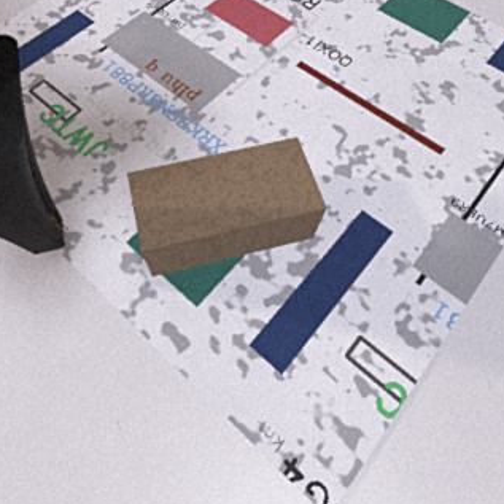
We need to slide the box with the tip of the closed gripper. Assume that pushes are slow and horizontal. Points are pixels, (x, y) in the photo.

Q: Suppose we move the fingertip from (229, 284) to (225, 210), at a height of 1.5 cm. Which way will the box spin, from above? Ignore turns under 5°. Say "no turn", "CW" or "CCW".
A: no turn

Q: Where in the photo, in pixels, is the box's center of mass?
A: (224, 207)
